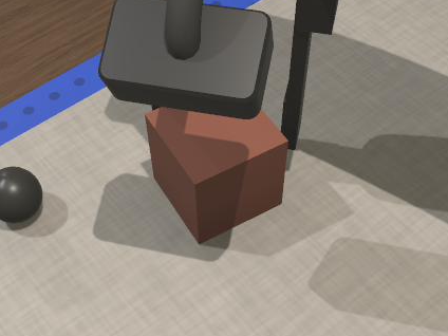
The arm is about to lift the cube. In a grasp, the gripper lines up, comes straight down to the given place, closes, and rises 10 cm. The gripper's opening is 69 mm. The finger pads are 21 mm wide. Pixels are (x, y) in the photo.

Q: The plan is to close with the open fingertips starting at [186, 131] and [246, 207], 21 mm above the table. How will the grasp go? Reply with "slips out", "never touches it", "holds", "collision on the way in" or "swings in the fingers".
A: holds
